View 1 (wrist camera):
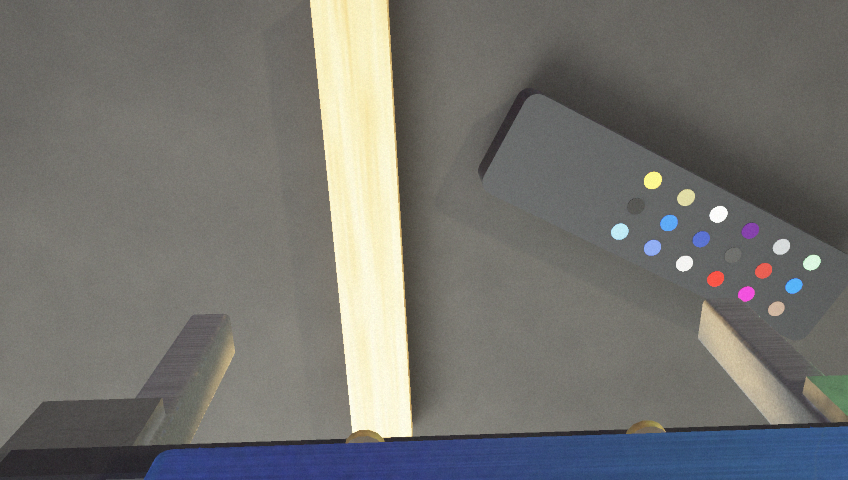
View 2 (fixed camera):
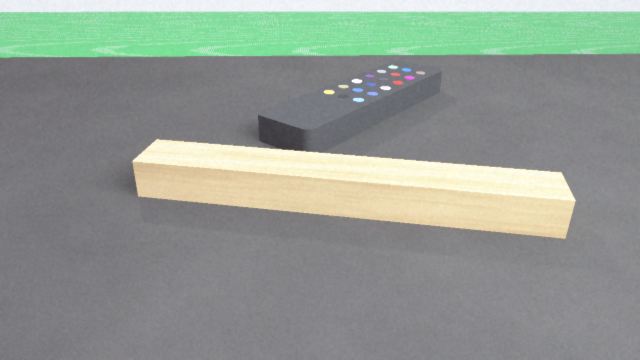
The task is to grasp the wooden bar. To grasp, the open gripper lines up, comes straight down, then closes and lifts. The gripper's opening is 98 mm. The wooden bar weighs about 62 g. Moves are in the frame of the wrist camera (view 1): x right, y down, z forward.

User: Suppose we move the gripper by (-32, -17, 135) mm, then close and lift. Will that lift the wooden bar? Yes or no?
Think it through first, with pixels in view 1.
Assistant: Open fingertips: (253, 245) and (484, 238)
Their height above the table: 7 mm
Way in: clear.
The fingers overlap it by 12 mm from their tips.
Width at the pads: 26 mm
Once gripped, the pads press on it head-on.
Weight: about 62 g
Center of mass: (369, 245), 1 mm horizontally from the middle of where it's gripped
The pads can hold that.
Answer: Yes

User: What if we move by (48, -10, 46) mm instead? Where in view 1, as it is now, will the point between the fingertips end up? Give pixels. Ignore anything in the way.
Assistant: (626, 269)

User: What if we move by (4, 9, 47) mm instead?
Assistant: (470, 335)

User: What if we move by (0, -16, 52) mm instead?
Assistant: (454, 246)

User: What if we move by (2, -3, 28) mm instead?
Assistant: (468, 300)
